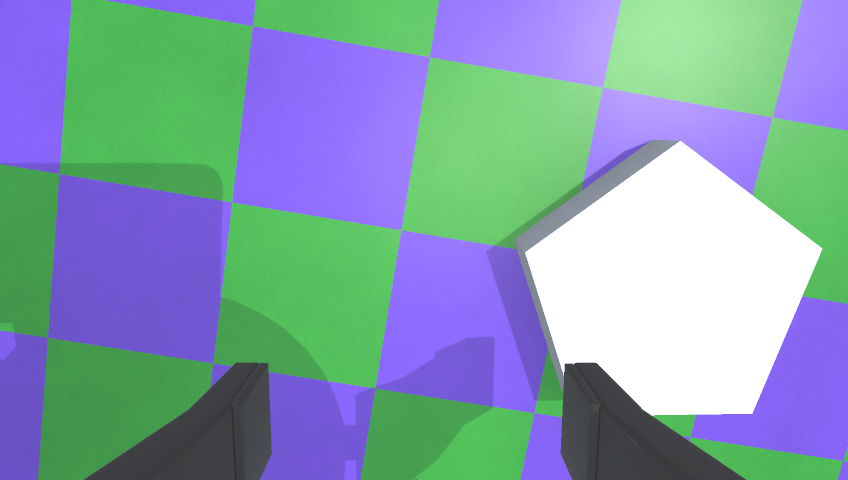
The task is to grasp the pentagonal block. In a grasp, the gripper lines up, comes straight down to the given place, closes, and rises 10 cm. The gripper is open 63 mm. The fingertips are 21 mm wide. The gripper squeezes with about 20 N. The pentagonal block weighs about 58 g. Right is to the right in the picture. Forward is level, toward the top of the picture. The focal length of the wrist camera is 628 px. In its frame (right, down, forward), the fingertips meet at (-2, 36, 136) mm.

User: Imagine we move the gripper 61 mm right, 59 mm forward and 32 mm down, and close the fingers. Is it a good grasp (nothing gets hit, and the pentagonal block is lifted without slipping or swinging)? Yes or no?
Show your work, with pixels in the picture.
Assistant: Open fingertips: (533, 132) and (782, 134)
Their height above the table: 9 mm
Way in: clear.
The fingers overlap it by 9 mm from their tips.
They only catch its edge, so the first finger pushes it aside.
Answer: No
